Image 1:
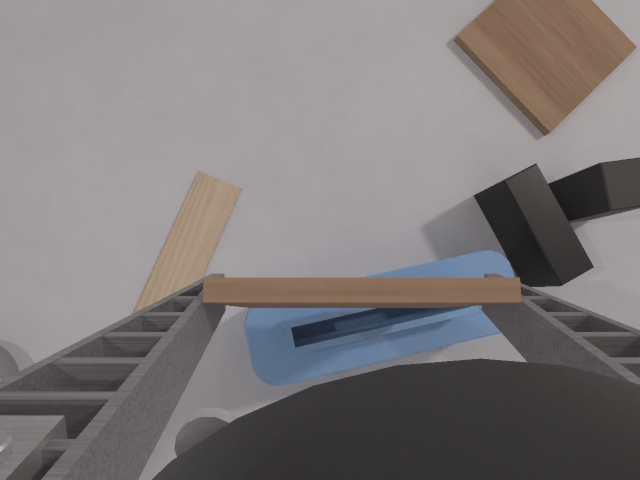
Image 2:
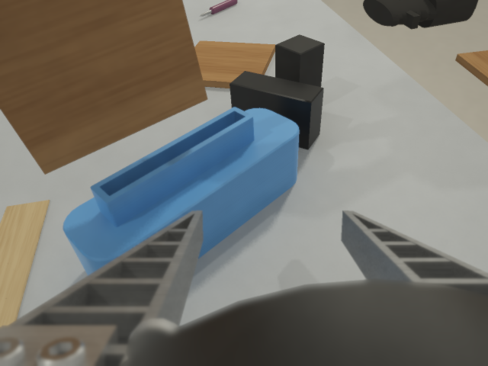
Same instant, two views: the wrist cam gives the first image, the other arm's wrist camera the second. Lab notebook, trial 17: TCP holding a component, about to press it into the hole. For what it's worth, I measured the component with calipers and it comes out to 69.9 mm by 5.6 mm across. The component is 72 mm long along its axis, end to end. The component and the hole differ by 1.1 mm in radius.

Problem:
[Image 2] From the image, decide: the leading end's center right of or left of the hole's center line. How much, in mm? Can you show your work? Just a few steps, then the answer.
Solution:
Leading end at (129, 131), hole at (179, 148)
Gap along the axis ≈ 11.8 mm
Pushed straight in, it lands at (136, 154)
Its miss has a component of 43.0 px left
Scale that way ≈ 2.4 px/mm
Offset = 43.0 / 2.4 = 17.9 mm
=> left, 17.9 mm

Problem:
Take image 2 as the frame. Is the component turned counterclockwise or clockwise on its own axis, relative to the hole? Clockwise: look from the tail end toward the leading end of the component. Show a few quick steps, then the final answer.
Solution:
Across its leading end, its midline runs from (43, 171) to (205, 97)
Matched to the hole, that would run from (49, 180) to (195, 91)
So it's rolled about 12° clockwise
=> clockwise

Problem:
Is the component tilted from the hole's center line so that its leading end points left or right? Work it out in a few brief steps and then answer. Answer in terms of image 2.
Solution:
Leading end at (129, 131)
30 mm back along its center line: (99, 62)
If it were straight, that would be at (108, 60)
The difference has a component of 9.3 px left
At about 2.96 px/mm, that's 9.3 / 2.96 = 3.1 mm
Its tail end leans asin(3.1 / 30) = 6° that way, so its leading end points right
=> right

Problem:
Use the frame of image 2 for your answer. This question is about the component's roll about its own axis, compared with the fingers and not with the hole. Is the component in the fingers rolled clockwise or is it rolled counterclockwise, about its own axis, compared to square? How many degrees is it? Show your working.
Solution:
Across its leading end, its midline runs from (43, 171) to (205, 97)
Square in the fingers, that would run from (43, 171) to (205, 97)
So it's rolled about 0°
=> 0°
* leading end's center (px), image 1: (345, 300)
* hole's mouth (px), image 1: (383, 316)
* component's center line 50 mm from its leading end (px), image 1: (354, 294)
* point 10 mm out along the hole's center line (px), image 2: (175, 128)
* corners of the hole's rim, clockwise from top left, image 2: (99, 186), (234, 110), (245, 116), (109, 196)
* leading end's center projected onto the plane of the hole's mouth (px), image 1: (340, 300)
